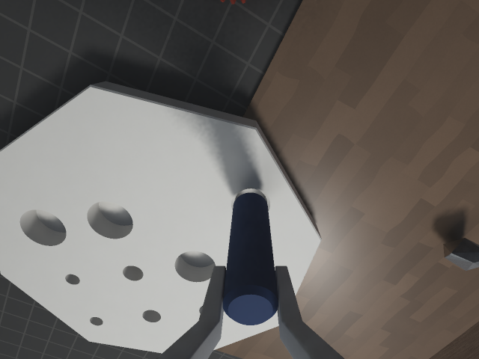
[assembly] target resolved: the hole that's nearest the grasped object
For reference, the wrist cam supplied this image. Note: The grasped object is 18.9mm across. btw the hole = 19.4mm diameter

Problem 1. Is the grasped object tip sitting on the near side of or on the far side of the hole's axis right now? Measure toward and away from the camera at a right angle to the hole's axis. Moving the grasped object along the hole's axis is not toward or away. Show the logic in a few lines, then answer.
Tip at (250, 205), hole at (250, 204)
Gap along the axis ≈ 7.8 mm
Pushed straight in, it lands at (250, 198)
Its miss has a component of 6.0 px to the near side
Scale that way ≈ 1.49 px/mm
Offset = 6.0 / 1.49 = 4.0 mm
Answer: near side

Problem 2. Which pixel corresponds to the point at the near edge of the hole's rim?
(250, 190)

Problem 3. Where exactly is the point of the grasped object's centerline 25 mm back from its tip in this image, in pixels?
(250, 233)

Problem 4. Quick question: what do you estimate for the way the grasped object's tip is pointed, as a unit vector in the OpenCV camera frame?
[0.00, -0.44, 0.90]

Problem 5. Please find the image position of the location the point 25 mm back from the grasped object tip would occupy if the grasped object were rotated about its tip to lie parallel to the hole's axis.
(250, 233)
